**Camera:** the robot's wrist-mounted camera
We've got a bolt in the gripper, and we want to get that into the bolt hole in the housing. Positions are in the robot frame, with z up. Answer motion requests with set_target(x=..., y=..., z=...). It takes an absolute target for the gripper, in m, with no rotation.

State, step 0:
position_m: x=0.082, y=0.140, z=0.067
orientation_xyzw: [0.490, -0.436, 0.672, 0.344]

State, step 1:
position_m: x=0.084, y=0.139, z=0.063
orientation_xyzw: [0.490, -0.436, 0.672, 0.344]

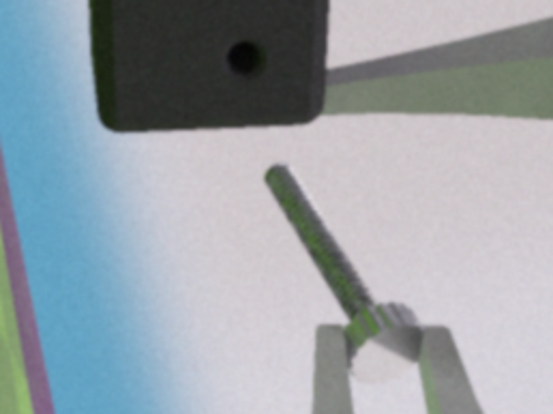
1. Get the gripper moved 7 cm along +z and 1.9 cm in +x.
set_target(x=0.103, y=0.139, z=0.133)
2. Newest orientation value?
[0.490, -0.436, 0.672, 0.344]
